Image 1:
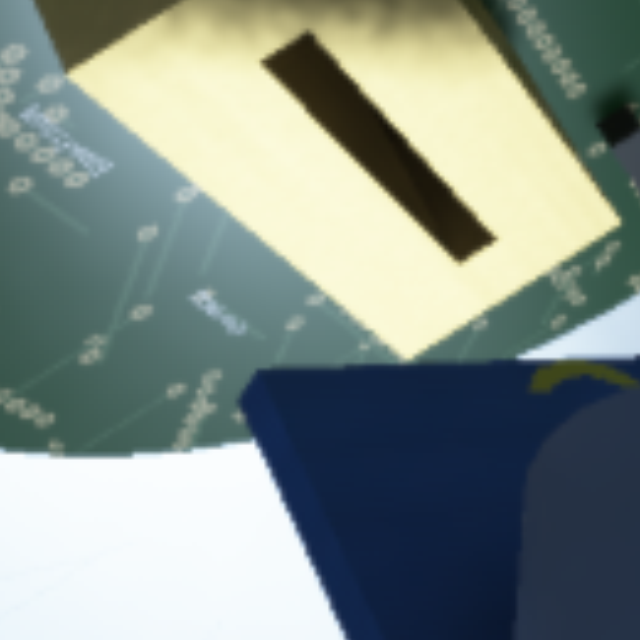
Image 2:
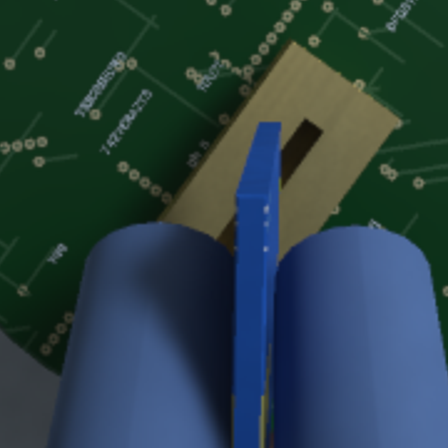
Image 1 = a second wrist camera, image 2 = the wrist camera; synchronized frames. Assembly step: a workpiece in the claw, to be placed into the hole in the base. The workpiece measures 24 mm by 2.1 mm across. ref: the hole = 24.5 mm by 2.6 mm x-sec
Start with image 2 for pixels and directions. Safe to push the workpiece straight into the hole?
Not yet. Swing the workpiece's rear end 2.6° to the right, pivoting on its leading end. Turn it 34.8° clockwise, as seen from its rear end. Move the workpiece 1.9 mm to the left. Then guide it straight in.
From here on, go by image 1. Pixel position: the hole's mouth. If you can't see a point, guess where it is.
[392, 161]
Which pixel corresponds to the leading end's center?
[468, 373]
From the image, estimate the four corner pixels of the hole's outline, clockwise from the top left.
[257, 62], [308, 29], [498, 240], [458, 266]
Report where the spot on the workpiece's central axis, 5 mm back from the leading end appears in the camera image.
[514, 457]
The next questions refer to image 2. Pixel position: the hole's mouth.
[249, 213]
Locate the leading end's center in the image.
[267, 241]
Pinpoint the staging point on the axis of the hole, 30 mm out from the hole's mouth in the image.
[244, 295]
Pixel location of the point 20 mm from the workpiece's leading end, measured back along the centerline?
[257, 313]
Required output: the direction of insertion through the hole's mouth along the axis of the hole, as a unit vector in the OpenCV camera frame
[-0.01, -0.04, 1.00]
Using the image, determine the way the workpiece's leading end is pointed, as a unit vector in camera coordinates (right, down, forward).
[0.03, -0.07, 1.00]
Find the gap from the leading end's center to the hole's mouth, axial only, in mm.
11.6
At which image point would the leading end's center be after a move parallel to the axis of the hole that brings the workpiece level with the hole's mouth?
[267, 216]
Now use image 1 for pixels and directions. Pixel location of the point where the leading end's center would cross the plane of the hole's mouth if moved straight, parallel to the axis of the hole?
[369, 188]
